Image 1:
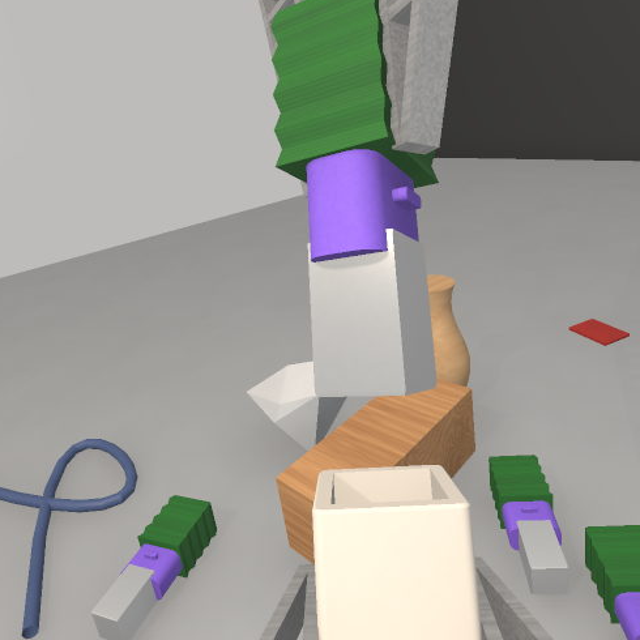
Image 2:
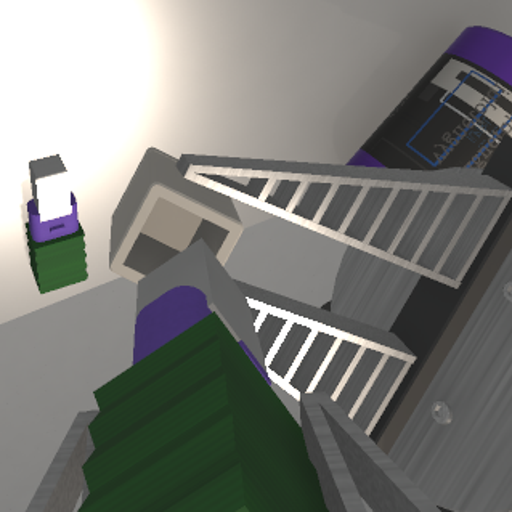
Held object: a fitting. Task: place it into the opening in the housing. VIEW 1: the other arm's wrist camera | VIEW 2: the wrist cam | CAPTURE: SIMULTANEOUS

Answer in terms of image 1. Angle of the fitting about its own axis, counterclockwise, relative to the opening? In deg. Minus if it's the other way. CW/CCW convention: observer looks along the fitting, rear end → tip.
-26.9
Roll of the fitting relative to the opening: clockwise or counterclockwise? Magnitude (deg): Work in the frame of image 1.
Clockwise, 26.9°
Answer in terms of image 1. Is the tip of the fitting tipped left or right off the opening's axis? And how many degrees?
Right, 0.2°
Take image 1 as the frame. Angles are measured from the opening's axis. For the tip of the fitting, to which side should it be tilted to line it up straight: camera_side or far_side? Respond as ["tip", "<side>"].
["tip", "far_side"]
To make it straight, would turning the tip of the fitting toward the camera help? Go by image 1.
No
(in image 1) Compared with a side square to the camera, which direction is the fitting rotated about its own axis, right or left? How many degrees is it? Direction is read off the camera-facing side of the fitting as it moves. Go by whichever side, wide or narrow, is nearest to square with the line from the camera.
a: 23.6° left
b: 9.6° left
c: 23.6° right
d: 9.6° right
a
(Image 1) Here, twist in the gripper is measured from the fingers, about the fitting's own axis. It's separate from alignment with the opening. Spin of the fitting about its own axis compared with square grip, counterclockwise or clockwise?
Counterclockwise
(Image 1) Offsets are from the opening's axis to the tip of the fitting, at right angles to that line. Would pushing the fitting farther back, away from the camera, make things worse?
No
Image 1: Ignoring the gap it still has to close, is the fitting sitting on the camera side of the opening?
Yes
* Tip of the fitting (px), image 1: x=378, y=392
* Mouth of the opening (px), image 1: x=385, y=484
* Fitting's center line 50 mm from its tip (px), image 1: x=355, y=77
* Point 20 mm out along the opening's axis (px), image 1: x=375, y=343
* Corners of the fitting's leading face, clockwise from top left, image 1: x=318, y=397, x=357, y=390, x=434, y=388, x=404, y=395
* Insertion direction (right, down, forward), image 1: [0.05, 0.98, -0.16]
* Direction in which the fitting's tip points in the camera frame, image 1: [0.05, 0.98, -0.21]
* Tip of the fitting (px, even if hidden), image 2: x=192, y=288
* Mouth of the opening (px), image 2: x=176, y=247
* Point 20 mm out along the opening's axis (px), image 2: x=185, y=304
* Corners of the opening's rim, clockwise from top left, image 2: x=158, y=196, x=229, y=231, x=192, y=298, x=122, y=264
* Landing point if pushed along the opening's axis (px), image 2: x=185, y=253
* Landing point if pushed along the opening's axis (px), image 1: x=385, y=489
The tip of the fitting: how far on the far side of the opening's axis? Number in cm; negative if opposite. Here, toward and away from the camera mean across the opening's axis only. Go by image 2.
+0.1
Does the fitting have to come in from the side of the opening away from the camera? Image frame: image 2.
Yes
